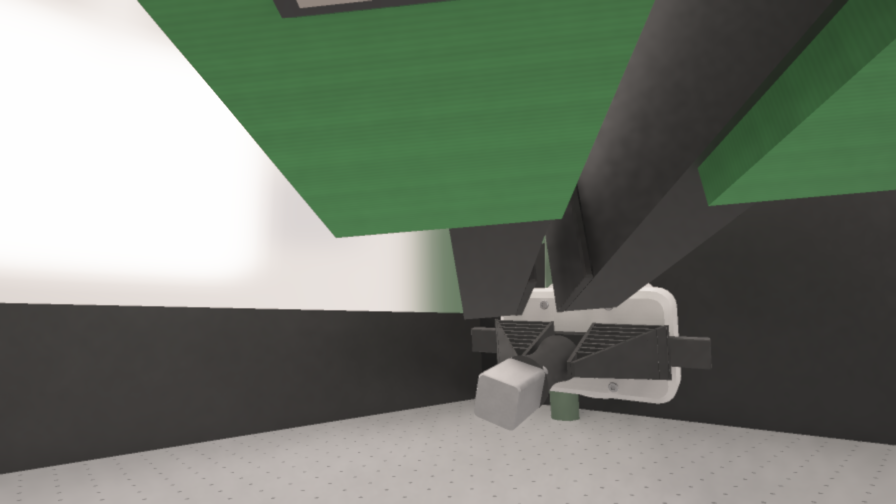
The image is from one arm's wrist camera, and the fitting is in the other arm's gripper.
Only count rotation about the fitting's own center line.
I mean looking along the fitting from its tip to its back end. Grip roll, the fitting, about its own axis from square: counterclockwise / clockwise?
clockwise
